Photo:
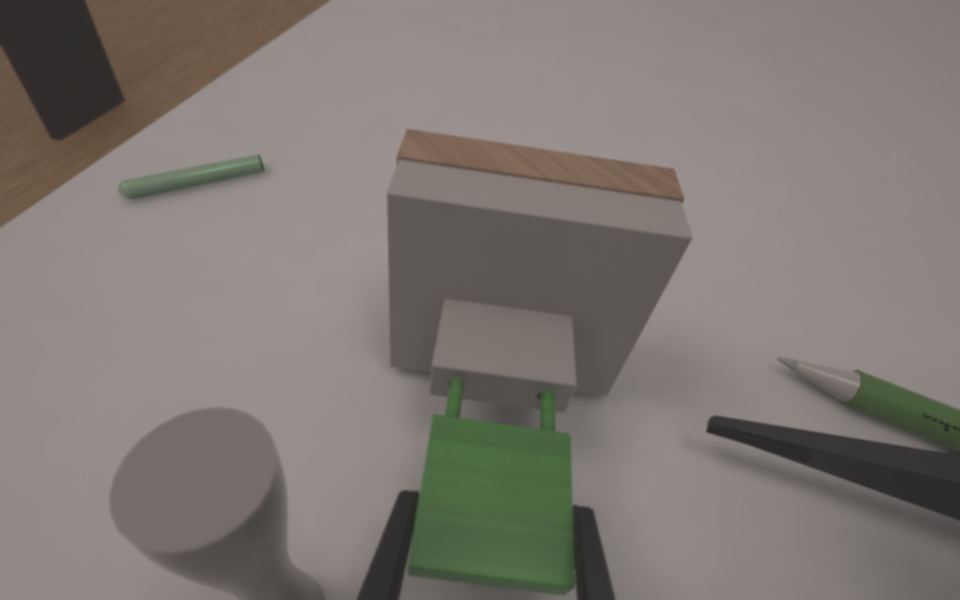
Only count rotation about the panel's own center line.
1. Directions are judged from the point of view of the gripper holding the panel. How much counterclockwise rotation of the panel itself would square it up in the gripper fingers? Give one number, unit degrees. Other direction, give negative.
7.1
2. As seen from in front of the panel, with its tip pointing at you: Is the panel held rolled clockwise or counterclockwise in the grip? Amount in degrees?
Counterclockwise, 7.1°
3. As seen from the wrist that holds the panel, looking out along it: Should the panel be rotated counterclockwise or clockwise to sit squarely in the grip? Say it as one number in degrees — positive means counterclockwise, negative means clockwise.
7.1
